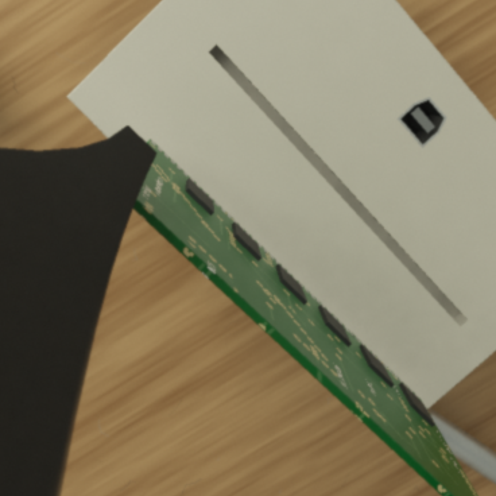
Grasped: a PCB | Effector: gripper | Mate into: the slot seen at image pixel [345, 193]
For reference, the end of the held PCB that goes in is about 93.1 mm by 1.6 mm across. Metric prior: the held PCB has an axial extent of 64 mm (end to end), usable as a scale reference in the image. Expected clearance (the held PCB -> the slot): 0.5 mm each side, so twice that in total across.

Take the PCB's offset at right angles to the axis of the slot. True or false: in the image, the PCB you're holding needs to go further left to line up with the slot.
False
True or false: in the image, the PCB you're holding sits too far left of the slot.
True
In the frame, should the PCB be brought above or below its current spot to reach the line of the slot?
Above
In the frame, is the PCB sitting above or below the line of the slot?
Below
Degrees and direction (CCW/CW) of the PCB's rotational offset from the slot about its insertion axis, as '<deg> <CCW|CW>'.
2 CCW
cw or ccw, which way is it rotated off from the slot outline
ccw
